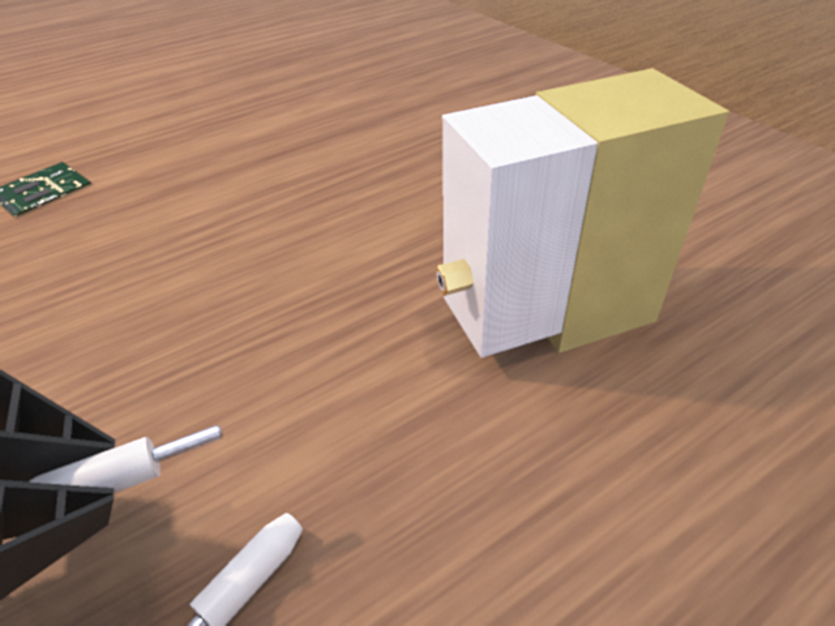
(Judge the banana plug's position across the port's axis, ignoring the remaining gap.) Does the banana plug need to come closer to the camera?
No.
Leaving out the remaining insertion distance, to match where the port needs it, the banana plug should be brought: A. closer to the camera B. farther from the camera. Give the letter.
B
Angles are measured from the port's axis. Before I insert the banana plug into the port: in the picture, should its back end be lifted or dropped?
Lifted
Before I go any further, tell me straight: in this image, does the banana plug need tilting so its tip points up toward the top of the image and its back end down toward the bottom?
No
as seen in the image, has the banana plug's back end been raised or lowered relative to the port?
it's been lowered.
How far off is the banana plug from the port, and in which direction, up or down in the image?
24.9 mm down
